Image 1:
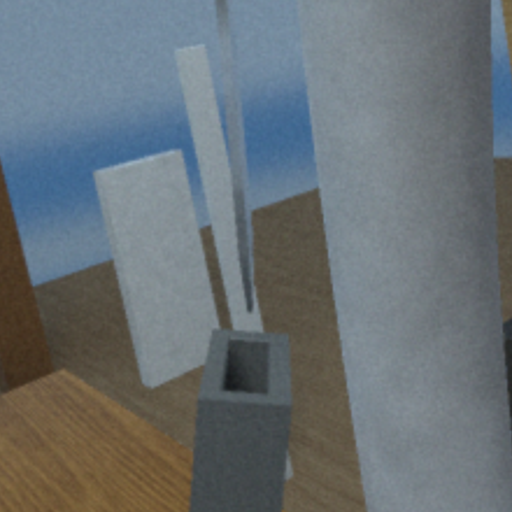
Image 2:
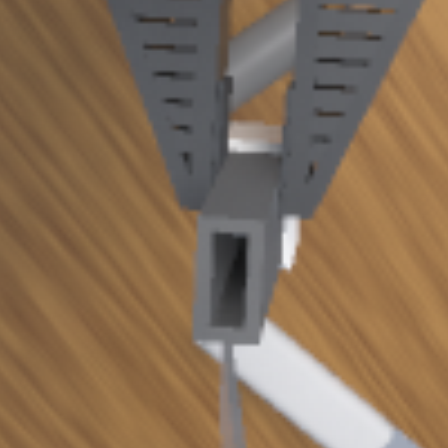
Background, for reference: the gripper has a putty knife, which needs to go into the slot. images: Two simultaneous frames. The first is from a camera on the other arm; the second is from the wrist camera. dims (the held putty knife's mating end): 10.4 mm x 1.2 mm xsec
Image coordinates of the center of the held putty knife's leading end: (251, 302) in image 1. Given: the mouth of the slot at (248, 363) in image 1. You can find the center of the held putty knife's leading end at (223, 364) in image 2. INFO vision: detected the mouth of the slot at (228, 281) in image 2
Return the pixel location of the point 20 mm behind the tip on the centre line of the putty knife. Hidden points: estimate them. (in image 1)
(237, 148)
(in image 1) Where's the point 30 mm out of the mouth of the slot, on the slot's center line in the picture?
(271, 96)
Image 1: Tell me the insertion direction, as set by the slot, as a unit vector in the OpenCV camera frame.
[-0.09, 0.98, 0.16]
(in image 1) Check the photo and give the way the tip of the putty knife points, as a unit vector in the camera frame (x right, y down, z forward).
[0.07, 0.97, 0.25]
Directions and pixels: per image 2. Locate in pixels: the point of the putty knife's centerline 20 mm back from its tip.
(229, 413)
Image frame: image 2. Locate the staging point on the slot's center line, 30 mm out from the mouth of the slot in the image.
(196, 366)
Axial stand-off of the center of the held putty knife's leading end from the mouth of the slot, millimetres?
3.1 mm
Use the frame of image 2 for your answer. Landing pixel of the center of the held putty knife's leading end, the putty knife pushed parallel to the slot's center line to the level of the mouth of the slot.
(226, 355)
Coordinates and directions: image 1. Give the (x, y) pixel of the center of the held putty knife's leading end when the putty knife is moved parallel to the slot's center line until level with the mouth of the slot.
(249, 325)
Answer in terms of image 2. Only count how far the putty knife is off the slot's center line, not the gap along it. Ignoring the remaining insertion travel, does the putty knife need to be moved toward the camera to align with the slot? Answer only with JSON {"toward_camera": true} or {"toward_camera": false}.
{"toward_camera": true}
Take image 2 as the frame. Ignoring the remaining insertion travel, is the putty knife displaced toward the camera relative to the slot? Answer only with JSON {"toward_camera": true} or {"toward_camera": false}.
{"toward_camera": false}
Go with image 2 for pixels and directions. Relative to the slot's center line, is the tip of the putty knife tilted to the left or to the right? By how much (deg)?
7° left
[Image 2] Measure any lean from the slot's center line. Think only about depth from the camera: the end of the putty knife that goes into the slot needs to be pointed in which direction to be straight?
Toward the camera
